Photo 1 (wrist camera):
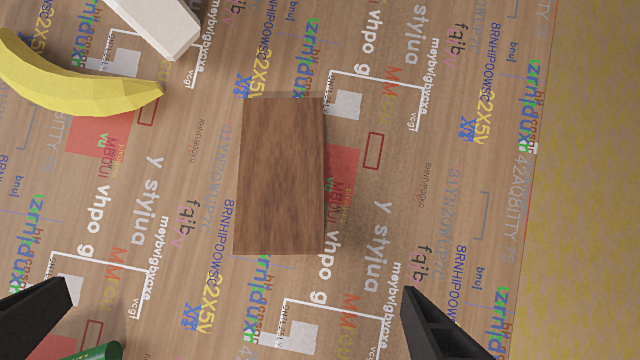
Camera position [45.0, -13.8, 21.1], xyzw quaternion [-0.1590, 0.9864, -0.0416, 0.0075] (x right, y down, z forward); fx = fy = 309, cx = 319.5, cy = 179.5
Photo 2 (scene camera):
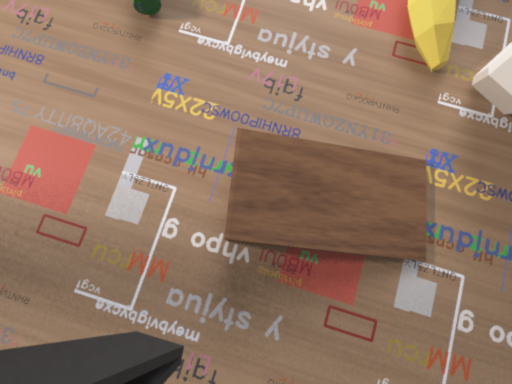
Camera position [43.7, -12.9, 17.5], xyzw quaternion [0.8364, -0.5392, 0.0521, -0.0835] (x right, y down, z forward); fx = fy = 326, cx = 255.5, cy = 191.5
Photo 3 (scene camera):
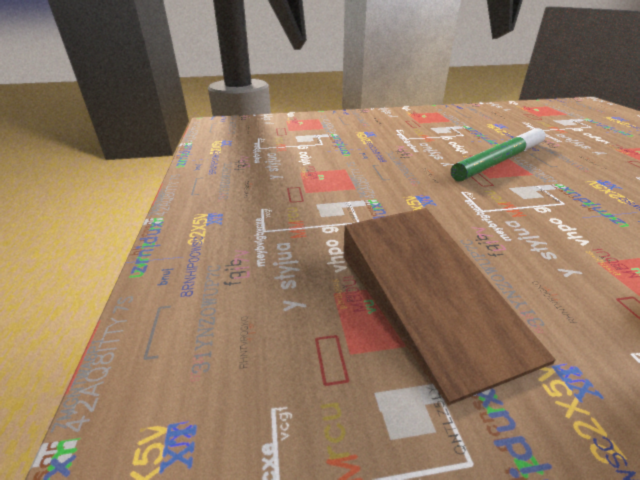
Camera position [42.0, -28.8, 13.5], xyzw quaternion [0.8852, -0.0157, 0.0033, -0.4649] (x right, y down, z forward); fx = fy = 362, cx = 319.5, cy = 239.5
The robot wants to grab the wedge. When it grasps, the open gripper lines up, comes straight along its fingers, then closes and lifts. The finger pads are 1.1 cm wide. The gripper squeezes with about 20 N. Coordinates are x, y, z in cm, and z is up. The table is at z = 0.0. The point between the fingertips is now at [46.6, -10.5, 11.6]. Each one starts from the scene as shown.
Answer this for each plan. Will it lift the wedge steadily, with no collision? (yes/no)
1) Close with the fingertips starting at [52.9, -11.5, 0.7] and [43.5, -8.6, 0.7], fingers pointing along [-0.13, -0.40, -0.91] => no
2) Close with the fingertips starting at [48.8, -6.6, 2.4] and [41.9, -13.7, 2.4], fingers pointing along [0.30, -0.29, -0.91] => no
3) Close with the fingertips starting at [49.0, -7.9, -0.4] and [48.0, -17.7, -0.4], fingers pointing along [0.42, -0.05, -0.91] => no
